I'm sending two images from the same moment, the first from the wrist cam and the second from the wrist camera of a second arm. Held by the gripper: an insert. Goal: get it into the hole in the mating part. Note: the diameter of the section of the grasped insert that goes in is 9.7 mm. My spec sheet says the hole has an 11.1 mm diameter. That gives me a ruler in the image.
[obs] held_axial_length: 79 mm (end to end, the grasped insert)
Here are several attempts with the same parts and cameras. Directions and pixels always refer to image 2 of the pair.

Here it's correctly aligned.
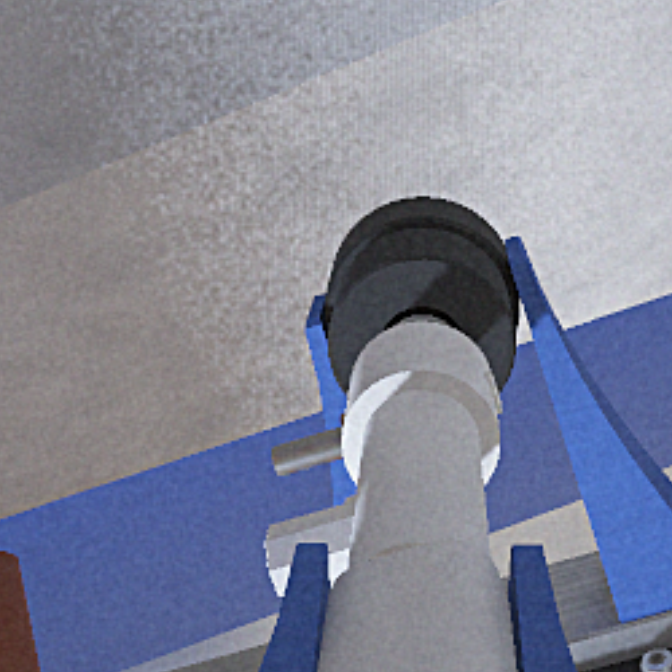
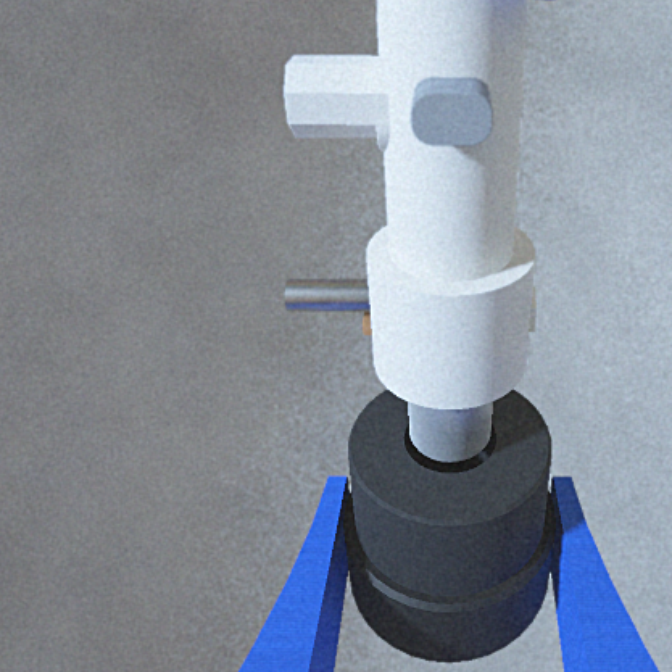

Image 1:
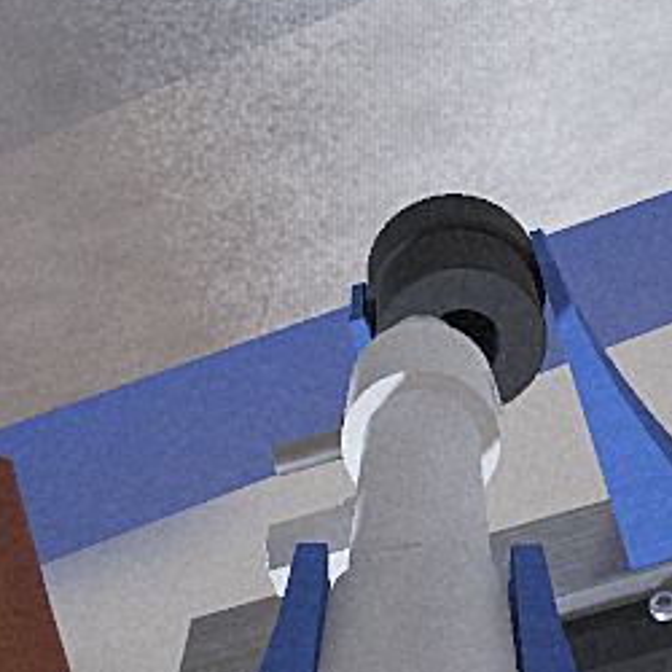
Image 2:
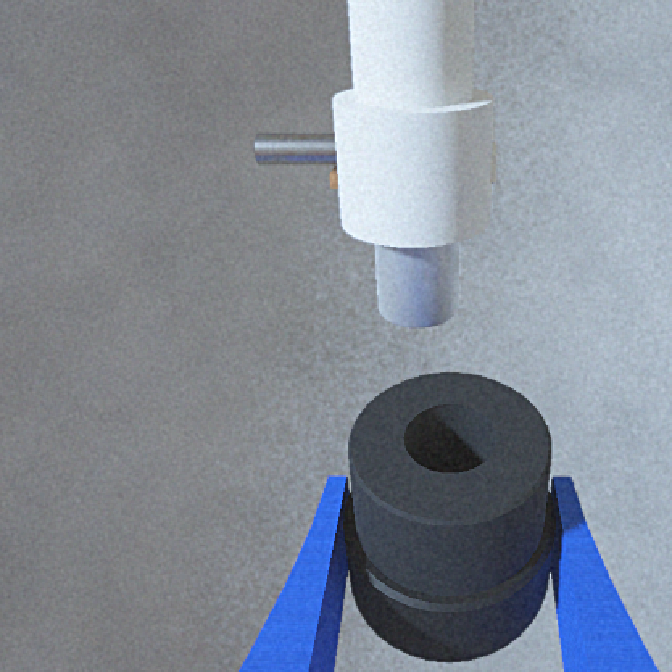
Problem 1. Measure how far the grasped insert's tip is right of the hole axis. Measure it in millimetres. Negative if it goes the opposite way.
-3.6
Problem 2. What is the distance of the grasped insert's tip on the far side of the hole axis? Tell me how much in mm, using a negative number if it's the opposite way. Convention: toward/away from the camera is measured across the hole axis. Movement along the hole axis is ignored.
8.2
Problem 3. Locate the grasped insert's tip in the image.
(418,308)
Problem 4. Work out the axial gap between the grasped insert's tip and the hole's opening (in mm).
12.9 mm

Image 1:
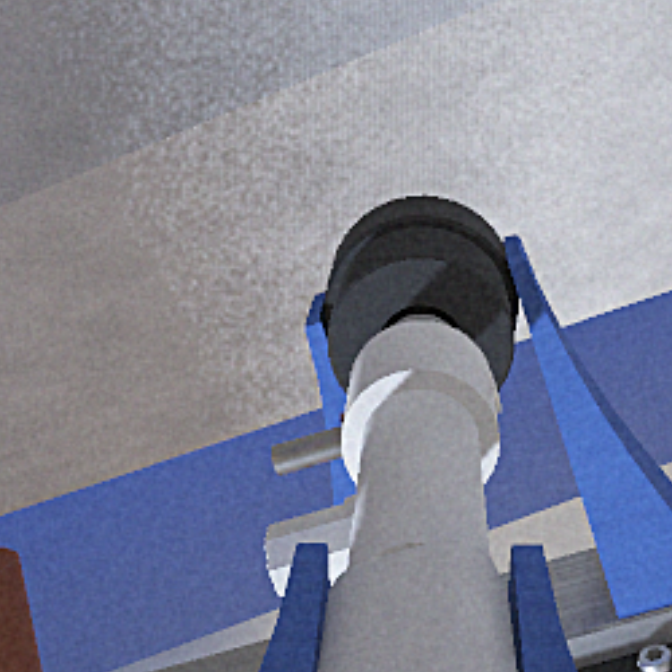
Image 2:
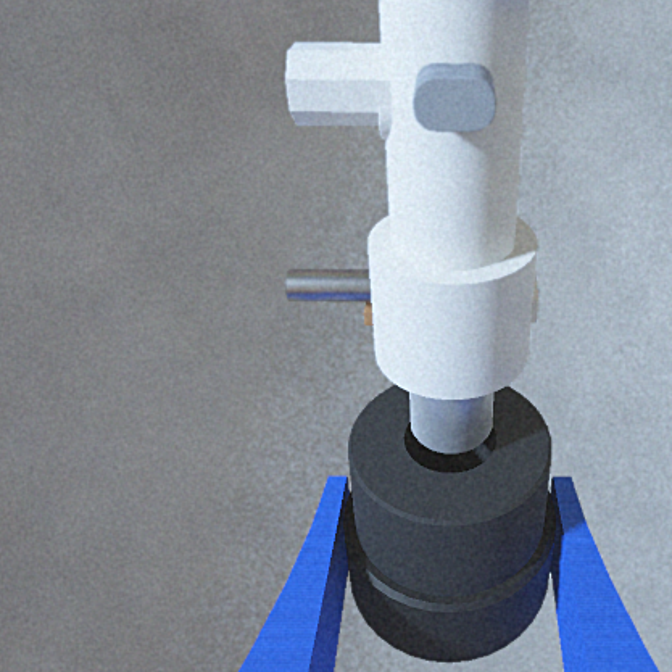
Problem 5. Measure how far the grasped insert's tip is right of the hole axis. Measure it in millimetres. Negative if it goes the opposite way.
0.1
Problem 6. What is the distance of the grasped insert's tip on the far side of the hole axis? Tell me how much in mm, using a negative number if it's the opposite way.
0.3
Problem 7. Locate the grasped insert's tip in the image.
(451,424)
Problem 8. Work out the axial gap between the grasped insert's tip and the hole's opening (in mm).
1.8 mm

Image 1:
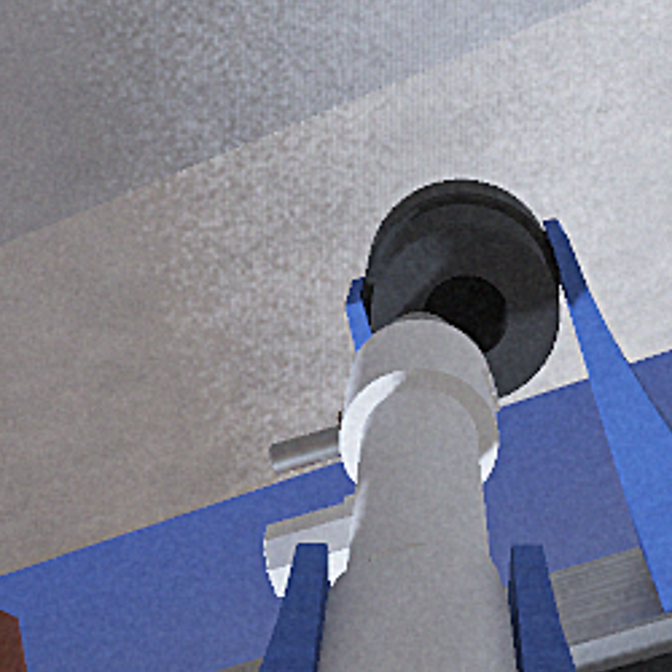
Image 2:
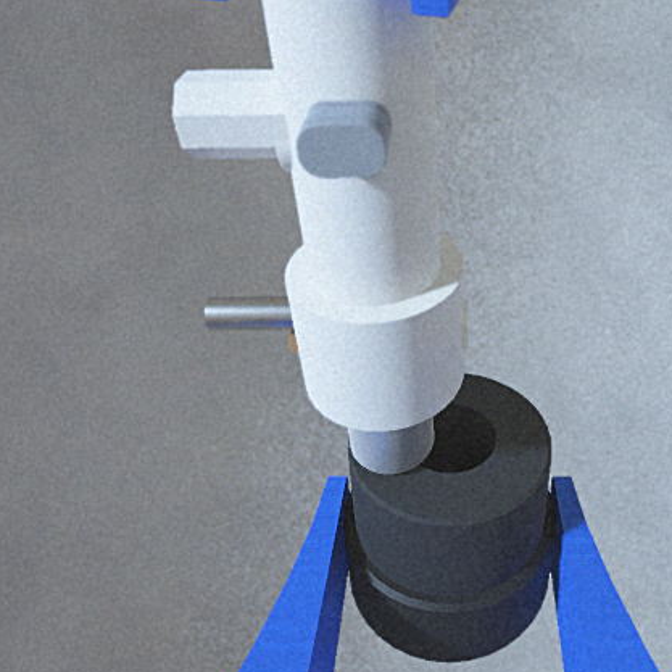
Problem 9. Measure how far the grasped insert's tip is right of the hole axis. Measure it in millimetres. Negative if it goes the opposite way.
-6.8
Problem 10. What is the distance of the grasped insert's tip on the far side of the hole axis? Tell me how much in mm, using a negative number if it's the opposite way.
-1.3
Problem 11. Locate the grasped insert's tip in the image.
(392,441)
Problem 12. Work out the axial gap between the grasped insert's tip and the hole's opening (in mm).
1.0 mm
